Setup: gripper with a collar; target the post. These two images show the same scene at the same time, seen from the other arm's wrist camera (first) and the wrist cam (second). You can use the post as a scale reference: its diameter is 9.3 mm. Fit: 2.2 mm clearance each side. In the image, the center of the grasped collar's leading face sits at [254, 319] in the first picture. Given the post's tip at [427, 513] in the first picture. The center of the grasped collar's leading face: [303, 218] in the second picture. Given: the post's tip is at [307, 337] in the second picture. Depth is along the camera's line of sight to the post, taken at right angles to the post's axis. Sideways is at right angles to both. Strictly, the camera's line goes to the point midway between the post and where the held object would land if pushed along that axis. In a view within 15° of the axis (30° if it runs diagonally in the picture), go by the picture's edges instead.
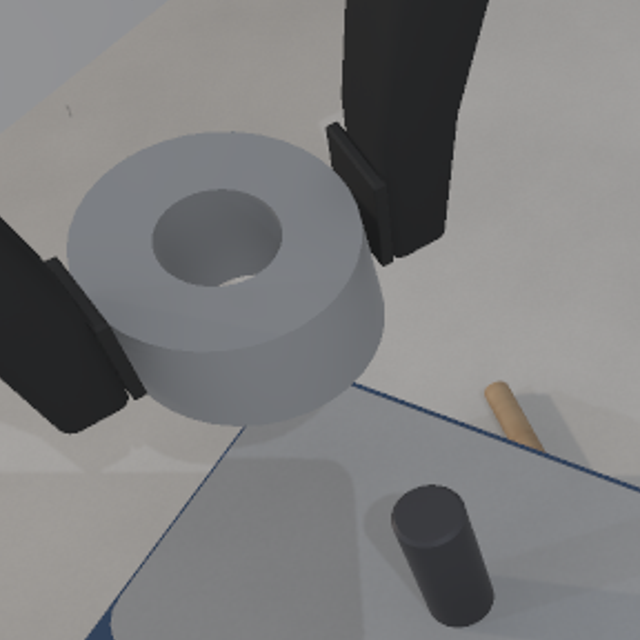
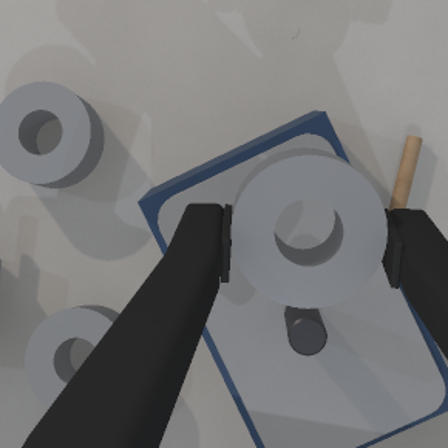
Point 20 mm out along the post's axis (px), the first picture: [393, 426]
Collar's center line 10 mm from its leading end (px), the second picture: [306, 226]
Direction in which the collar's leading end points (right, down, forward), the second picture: [0.04, -0.14, 0.99]
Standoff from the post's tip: 12.3 mm
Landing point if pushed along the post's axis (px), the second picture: [300, 213]
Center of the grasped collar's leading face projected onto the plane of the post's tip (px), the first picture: [283, 377]
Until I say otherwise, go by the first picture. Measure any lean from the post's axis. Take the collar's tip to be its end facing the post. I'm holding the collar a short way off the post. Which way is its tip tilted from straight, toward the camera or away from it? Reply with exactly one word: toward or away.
away
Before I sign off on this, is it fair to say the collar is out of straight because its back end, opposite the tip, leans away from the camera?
No
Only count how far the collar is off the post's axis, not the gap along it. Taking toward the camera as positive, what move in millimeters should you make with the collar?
27.7 mm
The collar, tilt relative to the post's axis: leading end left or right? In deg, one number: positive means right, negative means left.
-2
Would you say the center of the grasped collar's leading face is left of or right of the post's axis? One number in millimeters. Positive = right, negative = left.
-9.4
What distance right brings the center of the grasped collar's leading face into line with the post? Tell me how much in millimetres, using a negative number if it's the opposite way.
9.4
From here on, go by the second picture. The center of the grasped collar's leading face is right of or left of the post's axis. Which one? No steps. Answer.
Left
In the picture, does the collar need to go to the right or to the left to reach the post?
It needs to go to the right.
